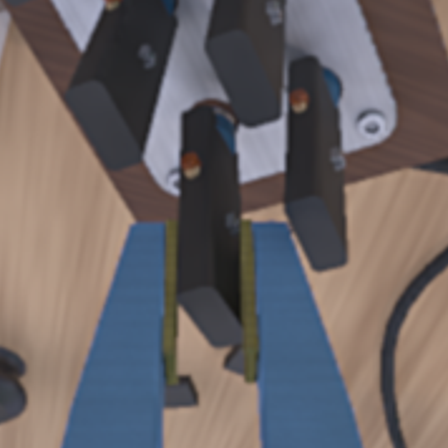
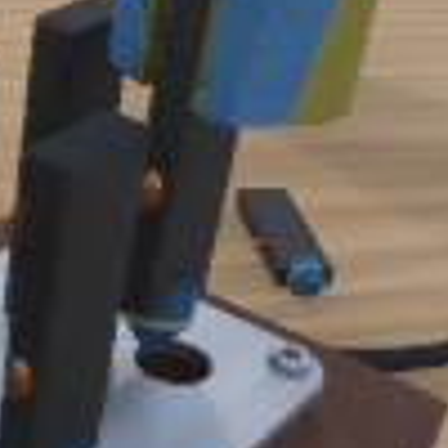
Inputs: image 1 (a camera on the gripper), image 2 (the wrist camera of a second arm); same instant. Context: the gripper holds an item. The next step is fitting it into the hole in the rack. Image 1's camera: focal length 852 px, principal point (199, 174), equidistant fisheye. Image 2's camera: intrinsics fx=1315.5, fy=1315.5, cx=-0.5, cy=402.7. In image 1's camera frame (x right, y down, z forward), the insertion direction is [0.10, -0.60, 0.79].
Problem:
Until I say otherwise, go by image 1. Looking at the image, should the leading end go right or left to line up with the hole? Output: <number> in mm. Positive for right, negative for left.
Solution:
0.8
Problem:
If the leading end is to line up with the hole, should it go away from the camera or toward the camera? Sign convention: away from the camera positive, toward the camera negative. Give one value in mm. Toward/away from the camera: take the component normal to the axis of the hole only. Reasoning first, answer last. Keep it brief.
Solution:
Image 1: leading end at (209, 115), hole at (212, 121)
Image 2: leading end at (151, 340), hole at (173, 361)
Let g be the gap along the axis, d the offset away from image 1's camera, and s the offset to the right in image 1
s ≈ -0.8 mm
In image 1 it looks -1.2 mm out along the axis: 0.56 g + 0.83 d = -1.2
In image 2 it looks 2.1 mm out along the axis: 0.83 g + 0.3 d + 0.47 s = 2.1
Solving: g = 4.6 mm, d = -4.6 mm
Answer: 4.6
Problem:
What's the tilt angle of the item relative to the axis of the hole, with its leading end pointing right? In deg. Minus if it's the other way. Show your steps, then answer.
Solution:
Leading end at (209, 115)
30 mm back along its center line: (211, 229)
If it were straight, that would be at (193, 216)
The difference has a component of 20.4 px right
At about 6.13 px/mm, that's 20.4 / 6.13 = 3.3 mm
Its tail end leans asin(3.3 / 30) = 6° that way, so its leading end points left
Answer: -6
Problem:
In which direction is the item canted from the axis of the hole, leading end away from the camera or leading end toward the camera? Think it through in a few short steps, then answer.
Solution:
If it were straight, the item would be seen about 34° from end-on
It's seen about 39° from end-on
Its tail end leans 39 - 34 = 5° away from the camera, so its leading end points toward the camera
Answer: Toward
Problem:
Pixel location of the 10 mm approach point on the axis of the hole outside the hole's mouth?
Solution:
(208, 151)
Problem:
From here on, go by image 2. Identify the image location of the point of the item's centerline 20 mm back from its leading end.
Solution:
(179, 197)
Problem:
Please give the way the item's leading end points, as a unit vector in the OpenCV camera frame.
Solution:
[-0.12, 0.87, 0.49]
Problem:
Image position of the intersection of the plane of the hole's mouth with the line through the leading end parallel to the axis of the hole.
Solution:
(145, 369)
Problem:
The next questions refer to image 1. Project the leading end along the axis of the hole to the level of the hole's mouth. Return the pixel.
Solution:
(211, 101)
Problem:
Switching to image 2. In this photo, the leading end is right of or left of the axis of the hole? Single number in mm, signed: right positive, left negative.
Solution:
-3.4
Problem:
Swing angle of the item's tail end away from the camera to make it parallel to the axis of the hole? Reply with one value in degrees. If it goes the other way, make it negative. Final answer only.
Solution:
-8
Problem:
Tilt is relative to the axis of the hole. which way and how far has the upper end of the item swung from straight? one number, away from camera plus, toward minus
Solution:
+8°
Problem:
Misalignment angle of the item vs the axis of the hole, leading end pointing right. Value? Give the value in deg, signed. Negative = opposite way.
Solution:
0
